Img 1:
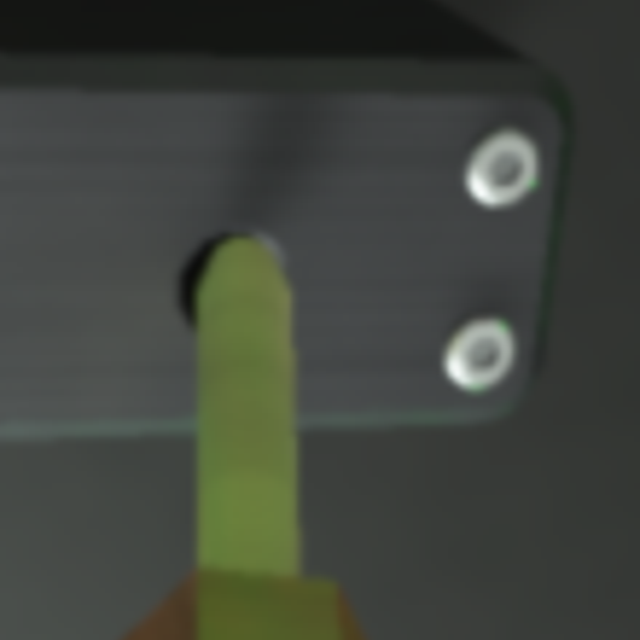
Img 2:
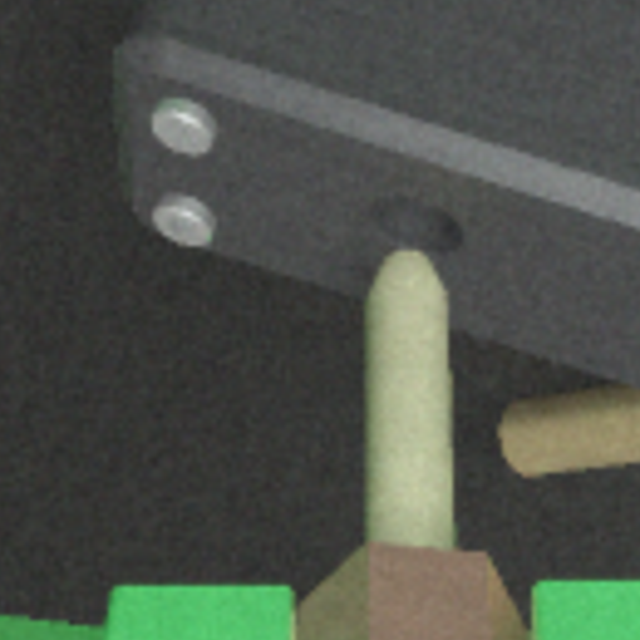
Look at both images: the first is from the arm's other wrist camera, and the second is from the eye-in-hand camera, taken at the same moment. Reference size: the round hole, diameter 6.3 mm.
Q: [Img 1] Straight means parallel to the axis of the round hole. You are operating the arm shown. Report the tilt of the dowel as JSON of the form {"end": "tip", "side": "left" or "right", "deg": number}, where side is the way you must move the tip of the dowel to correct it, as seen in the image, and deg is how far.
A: {"end": "tip", "side": "left", "deg": 17}
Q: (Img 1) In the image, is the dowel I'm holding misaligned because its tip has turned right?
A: Yes
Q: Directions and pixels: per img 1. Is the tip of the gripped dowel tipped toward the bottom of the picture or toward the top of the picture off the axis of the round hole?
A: Up
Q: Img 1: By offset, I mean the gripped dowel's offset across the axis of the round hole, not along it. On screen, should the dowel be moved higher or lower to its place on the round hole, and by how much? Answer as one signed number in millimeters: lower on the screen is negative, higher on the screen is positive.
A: -2.0 mm
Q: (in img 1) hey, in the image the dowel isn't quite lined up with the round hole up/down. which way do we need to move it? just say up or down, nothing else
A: down
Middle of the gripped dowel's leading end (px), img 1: (243, 264)
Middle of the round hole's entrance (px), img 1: (232, 286)
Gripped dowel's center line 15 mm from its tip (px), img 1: (246, 437)
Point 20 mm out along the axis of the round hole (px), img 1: (348, 403)
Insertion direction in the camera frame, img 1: [-0.34, -0.51, 0.79]
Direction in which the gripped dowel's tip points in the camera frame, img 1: [-0.03, -0.79, 0.61]
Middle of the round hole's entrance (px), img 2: (416, 228)
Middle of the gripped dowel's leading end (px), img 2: (406, 272)
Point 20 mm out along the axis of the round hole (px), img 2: (325, 485)
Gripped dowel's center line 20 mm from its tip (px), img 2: (410, 478)
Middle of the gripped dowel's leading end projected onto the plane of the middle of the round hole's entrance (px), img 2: (416, 244)
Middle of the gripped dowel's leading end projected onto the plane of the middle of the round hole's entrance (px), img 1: (232, 253)
